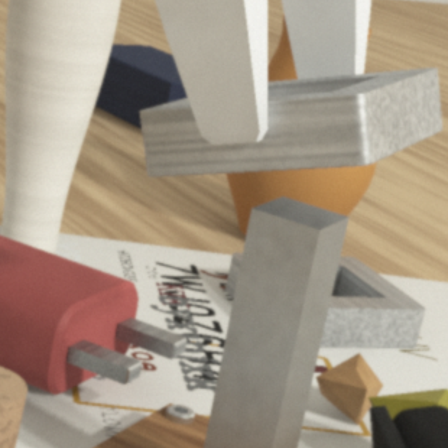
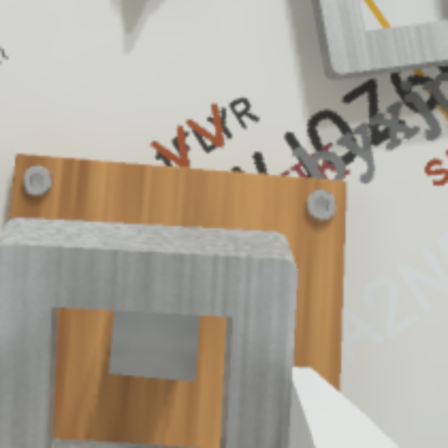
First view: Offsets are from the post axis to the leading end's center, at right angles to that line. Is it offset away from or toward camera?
Away
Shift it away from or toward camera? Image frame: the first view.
Toward
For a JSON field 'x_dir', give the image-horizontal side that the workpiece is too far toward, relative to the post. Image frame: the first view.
left
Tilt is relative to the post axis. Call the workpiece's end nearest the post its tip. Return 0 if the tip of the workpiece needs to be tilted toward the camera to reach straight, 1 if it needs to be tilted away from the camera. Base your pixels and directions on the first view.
1
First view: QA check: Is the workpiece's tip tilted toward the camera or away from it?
The tip is tilted 6° toward the camera.
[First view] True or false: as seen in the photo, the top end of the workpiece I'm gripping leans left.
True
